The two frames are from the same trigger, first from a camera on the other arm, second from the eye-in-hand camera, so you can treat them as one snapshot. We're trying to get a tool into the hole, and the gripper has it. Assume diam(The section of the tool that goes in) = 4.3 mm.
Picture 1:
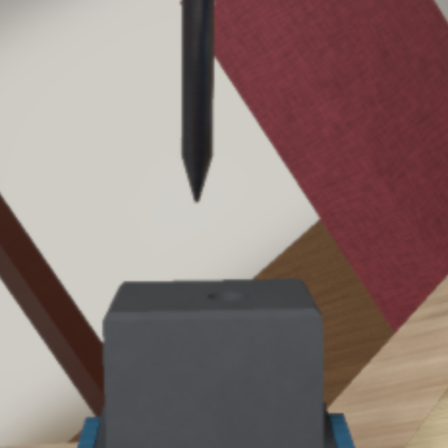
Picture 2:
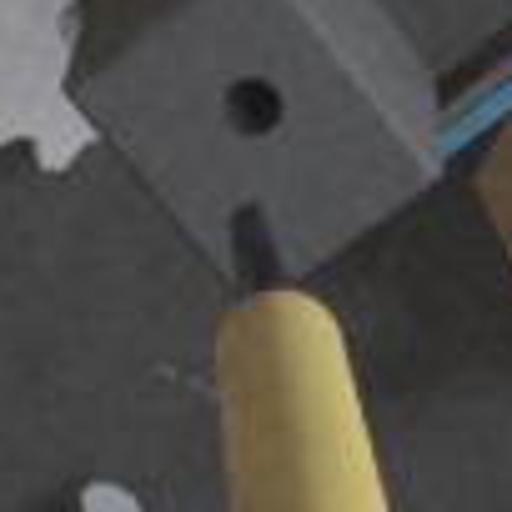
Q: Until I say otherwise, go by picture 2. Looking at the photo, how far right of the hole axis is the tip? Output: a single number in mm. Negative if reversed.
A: 0.9

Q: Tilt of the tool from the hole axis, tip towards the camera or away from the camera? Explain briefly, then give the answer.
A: If it were straight, the tool would be seen about 21° from end-on
It's seen about 15° from end-on
Its rear end leans 21 - 15 = 6° towards the camera, so its tip points away from the camera
Answer: away

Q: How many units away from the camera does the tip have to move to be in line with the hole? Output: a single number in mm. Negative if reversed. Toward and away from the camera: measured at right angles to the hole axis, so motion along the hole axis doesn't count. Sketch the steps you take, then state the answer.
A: Picture 2: tip at (250, 206), hole at (251, 107)
Picture 1: tip at (196, 202), hole at (228, 296)
Let g be the gap along the axis, d the offset away from picture 2's camera, and s the offset to the right in picture 2
s ≈ 0.9 mm
In picture 2 it looks 8.4 mm out along the axis: 0.33 g + 0.95 d - 0.01 s = 8.4
In picture 1 it looks 12.6 mm out along the axis: 0.98 g + 0.13 d - 0.15 s = 12.6
Solving: g = 12.4 mm, d = 4.5 mm
Answer: -4.5

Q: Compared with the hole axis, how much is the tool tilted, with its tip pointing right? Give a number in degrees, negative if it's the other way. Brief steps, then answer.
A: Tip at (250, 206)
50 mm back along its center line: (288, 404)
If it were straight, that would be at (221, 478)
The difference has a component of 57.6 px right
At about 15.09 px/mm, that's 57.6 / 15.09 = 3.8 mm
Its rear end leans asin(3.8 / 50) = 4° that way, so its tip points left
Answer: -4

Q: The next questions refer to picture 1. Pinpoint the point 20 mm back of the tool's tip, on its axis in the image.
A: (197, 52)

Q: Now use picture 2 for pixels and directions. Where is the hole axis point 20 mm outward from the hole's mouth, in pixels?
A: (242, 186)

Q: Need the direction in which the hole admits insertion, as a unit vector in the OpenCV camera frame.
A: [-0.01, -0.31, 0.95]

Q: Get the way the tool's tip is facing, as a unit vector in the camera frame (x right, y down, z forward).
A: [-0.10, -0.21, 0.97]

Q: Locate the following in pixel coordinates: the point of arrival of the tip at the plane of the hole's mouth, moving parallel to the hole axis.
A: (255, 156)

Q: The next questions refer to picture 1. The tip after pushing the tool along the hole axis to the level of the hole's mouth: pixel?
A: (198, 292)

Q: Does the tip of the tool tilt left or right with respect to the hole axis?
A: left

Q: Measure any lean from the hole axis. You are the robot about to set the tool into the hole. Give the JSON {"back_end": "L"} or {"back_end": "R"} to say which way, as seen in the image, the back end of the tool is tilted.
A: {"back_end": "R"}
